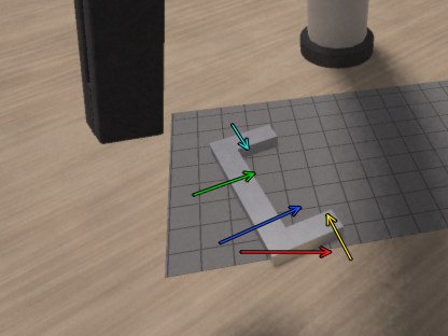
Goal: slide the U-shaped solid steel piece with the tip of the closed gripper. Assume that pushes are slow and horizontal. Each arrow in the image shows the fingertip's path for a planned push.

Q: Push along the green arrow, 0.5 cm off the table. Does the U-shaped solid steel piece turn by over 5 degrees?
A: Yes
